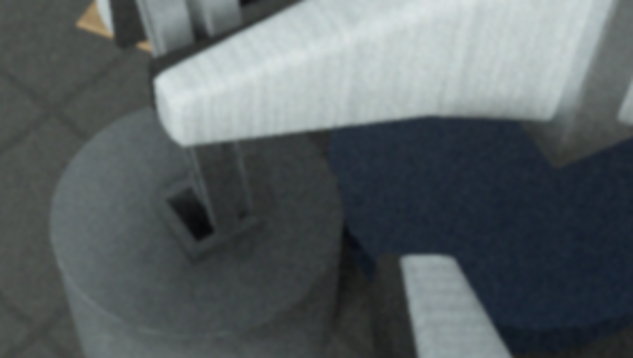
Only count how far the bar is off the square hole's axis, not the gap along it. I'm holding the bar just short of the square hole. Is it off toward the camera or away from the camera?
It's off toward the camera.

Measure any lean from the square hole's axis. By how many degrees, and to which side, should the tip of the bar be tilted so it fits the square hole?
6° to the left

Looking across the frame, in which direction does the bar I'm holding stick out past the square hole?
To the right.

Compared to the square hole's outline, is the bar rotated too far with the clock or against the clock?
with

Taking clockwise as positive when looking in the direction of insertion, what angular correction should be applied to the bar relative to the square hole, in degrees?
-8°

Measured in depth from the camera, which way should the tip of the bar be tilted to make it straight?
Toward the camera
